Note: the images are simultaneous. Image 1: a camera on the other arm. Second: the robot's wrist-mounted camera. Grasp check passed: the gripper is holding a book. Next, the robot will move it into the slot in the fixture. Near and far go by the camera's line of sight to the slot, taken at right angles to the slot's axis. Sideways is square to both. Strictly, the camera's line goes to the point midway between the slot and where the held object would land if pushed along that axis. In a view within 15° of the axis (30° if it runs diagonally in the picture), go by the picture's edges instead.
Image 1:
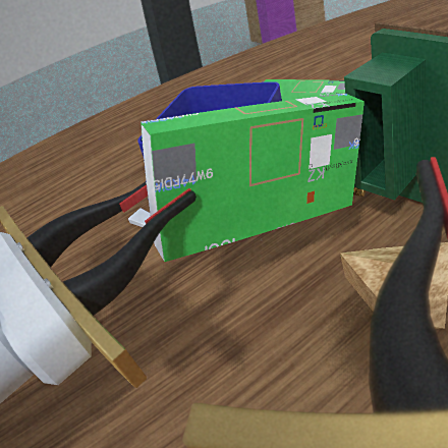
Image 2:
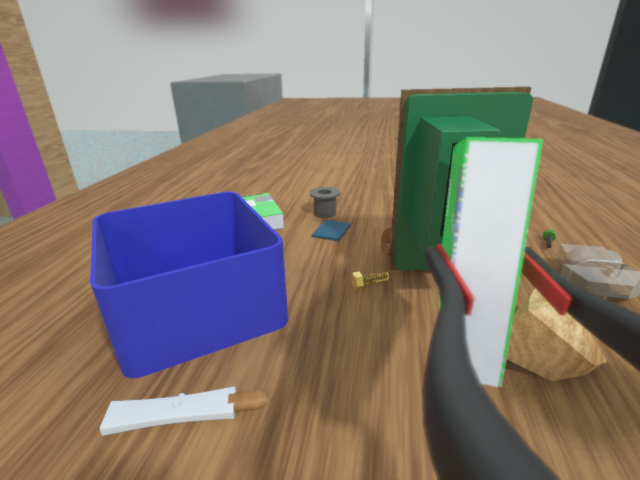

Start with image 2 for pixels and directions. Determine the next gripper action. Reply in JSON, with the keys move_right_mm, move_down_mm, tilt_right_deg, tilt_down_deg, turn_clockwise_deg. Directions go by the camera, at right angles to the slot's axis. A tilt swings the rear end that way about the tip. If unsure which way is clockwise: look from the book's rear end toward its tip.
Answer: {"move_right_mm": 4.8, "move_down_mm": 1.8, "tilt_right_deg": 18, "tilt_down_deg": 13, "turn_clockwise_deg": -1}

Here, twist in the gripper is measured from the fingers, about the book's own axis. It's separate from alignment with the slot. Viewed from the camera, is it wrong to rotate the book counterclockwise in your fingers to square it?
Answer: No

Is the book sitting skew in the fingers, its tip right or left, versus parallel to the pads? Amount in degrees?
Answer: right, 18°
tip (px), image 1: [348, 150]
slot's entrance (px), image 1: [370, 141]
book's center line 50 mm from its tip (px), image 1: [278, 166]
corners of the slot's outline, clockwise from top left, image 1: [354, 89], [380, 95], [384, 189], [361, 181]
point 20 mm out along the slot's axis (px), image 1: [353, 157]
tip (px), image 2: [462, 208]
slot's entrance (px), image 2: [460, 200]
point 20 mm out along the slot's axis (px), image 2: [472, 213]
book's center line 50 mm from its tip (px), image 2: [468, 223]
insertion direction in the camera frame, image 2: [0.00, -0.45, 0.89]
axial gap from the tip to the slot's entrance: 17 mm
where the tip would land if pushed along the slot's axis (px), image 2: [452, 197]
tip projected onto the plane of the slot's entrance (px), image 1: [363, 137]

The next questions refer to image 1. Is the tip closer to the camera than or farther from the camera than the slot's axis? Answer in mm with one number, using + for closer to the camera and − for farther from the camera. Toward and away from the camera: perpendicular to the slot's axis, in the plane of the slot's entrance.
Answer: -2

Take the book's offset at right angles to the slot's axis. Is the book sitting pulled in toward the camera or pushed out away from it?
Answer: Pushed out away from the camera, 2 mm.
